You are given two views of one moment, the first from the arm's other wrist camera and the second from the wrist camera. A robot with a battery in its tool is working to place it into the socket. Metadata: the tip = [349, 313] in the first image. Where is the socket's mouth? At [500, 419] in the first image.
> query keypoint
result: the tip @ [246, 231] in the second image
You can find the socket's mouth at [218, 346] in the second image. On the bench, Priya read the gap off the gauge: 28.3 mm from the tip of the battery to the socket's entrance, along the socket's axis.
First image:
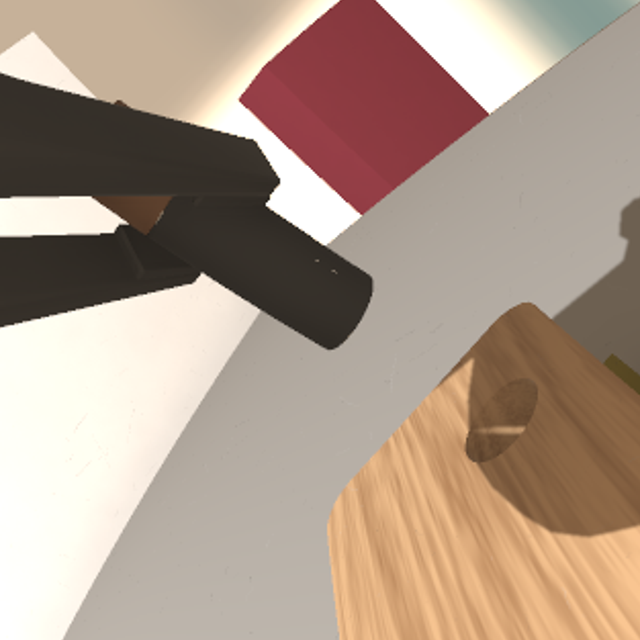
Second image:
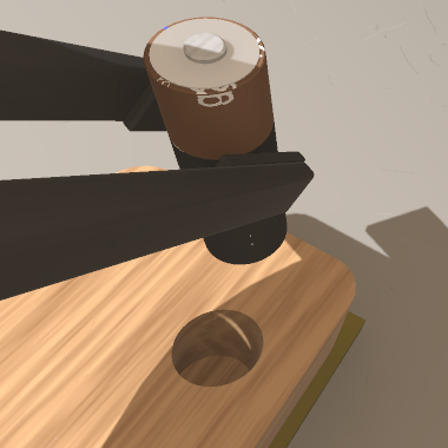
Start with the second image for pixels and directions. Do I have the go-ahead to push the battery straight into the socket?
Not yet. Tilt the battery's rear end 10° right and 4° to the far side, pivoting on its tip. Move the battery 0.0019 m left and 0.0108 m to the near side. Then slide it straight in.
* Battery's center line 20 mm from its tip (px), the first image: [248, 248]
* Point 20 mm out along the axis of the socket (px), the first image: [409, 347]
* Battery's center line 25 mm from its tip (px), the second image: [230, 158]
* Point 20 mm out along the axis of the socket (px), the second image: [225, 302]
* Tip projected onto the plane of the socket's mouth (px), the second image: [235, 299]
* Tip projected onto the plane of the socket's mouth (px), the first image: [471, 411]

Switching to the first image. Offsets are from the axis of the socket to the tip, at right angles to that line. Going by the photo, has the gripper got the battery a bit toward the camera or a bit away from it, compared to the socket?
A bit away from the camera, 10.8 mm.
